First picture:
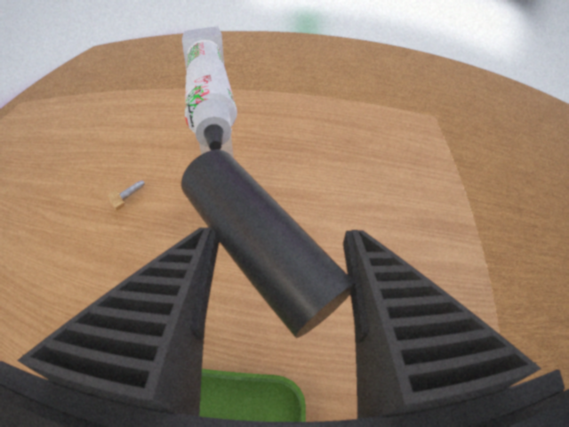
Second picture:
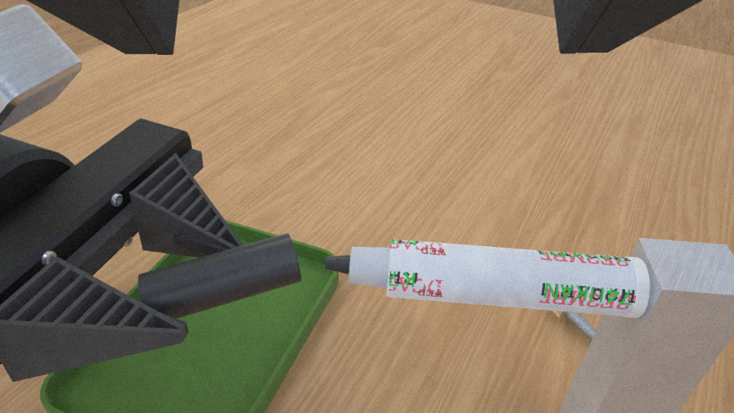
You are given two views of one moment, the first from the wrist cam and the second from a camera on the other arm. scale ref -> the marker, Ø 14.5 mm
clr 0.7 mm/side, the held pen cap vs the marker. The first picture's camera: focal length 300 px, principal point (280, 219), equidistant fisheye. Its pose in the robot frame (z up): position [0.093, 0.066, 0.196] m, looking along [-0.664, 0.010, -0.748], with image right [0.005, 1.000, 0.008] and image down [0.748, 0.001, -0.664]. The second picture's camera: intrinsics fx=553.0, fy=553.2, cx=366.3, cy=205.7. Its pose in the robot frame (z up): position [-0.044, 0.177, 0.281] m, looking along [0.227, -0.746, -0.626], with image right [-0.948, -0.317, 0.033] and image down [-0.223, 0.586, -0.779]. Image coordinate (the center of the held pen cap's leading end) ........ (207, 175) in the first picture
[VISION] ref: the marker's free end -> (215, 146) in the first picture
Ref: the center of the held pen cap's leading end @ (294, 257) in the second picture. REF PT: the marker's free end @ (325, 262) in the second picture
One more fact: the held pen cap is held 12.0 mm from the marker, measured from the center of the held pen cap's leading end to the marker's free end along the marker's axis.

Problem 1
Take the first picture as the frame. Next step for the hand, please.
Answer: Swing the held pen cap's rear end 24° to the left and 5° toward the viewer, pivoting on its leading end. Shift the held pen cap 3.6 mm to the right and 2.1 mm toward the viewer. Then push it straight on.
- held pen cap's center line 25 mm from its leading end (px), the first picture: (254, 229)
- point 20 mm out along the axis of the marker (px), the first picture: (221, 184)
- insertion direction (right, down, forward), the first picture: [-0.25, -0.73, 0.64]
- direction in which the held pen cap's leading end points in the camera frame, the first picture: [-0.62, -0.65, 0.44]
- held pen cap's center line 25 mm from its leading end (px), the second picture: (227, 276)
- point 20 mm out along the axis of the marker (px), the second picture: (271, 258)
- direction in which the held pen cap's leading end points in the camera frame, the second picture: [0.94, -0.26, 0.22]
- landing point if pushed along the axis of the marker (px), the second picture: (327, 259)
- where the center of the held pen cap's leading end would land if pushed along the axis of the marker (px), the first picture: (205, 152)
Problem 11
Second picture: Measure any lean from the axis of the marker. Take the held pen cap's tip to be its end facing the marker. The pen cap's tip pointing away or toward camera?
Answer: away
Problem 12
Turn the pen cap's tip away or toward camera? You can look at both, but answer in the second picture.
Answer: toward
